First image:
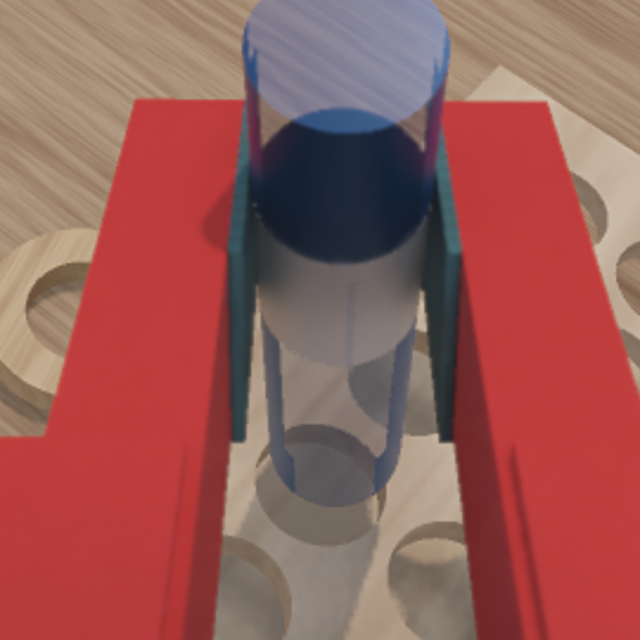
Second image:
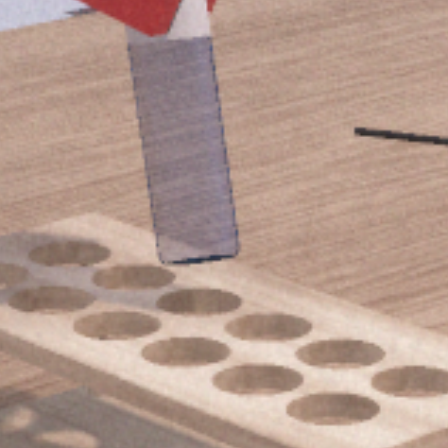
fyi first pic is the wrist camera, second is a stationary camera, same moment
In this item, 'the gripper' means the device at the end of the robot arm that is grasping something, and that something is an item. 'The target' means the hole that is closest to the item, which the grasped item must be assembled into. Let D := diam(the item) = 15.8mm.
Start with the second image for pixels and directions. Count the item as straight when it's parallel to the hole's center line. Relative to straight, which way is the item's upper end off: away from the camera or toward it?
Its upper end is off away from the camera.
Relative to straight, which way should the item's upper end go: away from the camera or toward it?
Its upper end should go toward the camera.
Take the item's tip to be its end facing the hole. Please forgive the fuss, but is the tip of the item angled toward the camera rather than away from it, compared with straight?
Yes
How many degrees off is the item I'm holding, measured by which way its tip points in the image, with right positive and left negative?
6.1°
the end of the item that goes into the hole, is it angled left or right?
right
